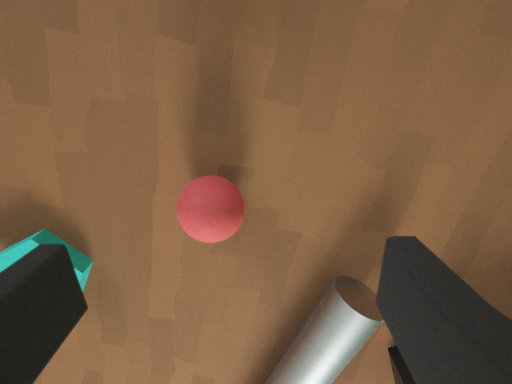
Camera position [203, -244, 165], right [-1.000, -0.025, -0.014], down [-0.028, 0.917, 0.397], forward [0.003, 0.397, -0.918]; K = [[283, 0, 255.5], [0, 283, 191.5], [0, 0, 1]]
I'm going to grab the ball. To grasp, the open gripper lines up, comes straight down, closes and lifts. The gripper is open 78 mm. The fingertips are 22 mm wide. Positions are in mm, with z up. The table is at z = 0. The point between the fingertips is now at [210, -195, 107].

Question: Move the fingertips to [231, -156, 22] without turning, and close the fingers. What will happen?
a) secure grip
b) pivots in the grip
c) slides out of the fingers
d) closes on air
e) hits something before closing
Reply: a

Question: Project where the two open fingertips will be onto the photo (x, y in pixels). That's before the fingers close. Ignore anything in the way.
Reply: [141, 232] and [274, 229]

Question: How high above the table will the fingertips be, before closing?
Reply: 22 mm

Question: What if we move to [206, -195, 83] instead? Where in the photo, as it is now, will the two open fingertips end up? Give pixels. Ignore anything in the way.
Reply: [132, 231] and [366, 226]

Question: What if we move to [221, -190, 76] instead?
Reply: [100, 231] and [313, 226]

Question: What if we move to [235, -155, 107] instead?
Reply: [26, 376] and [272, 374]
